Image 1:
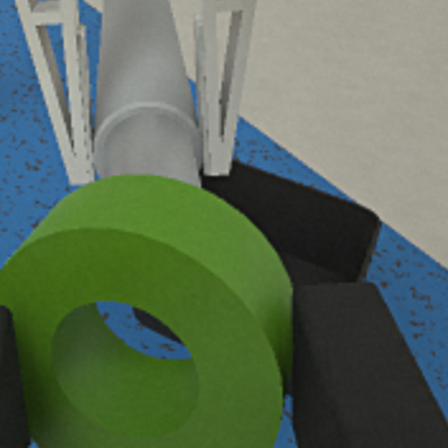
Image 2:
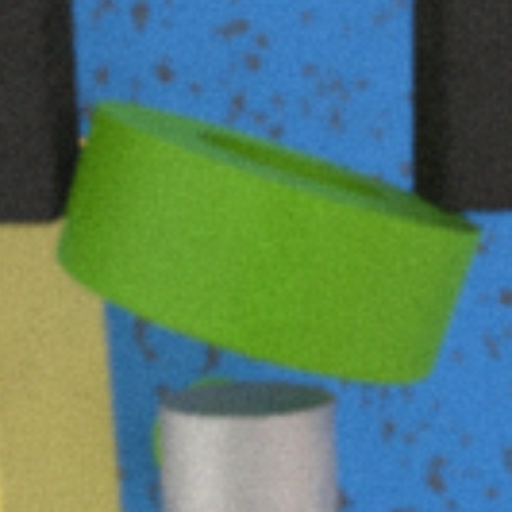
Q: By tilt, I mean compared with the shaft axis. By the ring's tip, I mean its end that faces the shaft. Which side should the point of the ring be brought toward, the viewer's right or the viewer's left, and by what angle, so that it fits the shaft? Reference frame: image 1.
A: The viewer's left, 19°

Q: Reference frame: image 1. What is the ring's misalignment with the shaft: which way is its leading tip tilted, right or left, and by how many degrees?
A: Right, 19 degrees

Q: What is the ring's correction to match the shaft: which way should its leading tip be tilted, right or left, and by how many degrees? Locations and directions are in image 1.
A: Left, 19 degrees

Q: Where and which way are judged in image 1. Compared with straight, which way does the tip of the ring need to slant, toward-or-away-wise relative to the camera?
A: Toward the camera

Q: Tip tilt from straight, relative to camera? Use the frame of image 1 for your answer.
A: 4° away from the camera.

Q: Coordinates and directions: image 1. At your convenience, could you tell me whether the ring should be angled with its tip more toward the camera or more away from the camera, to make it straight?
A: Toward
